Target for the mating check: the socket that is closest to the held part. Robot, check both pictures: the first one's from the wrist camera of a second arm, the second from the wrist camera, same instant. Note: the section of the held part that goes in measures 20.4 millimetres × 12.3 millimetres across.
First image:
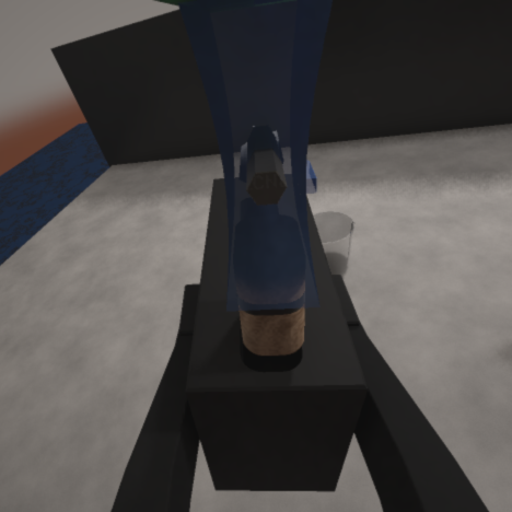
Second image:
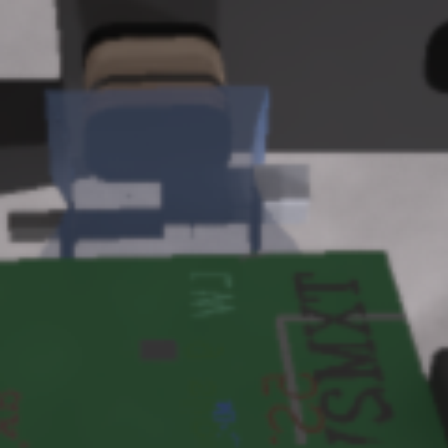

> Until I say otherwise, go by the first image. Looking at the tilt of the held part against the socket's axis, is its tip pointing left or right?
Right
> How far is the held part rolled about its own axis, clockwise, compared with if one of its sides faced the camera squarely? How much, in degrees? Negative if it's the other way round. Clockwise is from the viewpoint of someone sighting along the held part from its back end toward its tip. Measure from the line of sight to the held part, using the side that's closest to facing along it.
-1
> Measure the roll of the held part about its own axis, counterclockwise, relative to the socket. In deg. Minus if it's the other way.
-1
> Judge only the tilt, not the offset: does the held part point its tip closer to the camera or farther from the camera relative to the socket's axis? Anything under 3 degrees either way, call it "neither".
Closer
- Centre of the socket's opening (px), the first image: (269, 330)
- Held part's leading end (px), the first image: (271, 320)
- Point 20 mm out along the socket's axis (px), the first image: (268, 260)
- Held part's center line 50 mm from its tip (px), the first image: (256, 53)
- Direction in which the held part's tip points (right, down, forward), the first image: [0.12, 0.82, 0.57]
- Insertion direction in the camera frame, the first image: [0.09, 0.77, 0.63]
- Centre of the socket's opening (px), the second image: (150, 60)
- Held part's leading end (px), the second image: (152, 74)
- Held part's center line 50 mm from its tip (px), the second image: (167, 278)
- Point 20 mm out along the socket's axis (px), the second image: (144, 132)
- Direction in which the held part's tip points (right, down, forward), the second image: [0.03, -0.63, 0.77]
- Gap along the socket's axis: 3.0 mm
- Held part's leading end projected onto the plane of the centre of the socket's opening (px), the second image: (153, 64)
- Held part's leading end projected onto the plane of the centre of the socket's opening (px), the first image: (271, 329)
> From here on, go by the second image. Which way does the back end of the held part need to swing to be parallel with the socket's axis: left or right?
Left
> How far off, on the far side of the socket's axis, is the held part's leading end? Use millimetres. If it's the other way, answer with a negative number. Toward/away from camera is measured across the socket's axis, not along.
0.6
